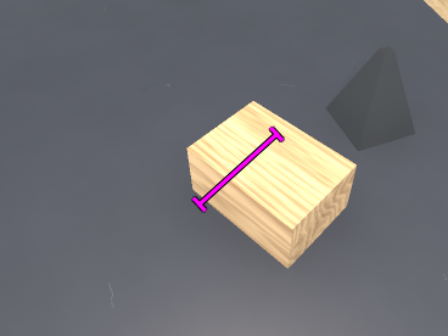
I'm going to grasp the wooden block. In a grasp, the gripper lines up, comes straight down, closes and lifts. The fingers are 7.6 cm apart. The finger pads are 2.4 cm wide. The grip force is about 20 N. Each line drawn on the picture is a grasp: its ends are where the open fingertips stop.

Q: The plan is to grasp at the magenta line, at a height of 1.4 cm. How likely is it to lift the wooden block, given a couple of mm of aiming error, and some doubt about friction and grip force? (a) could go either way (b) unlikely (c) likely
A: c
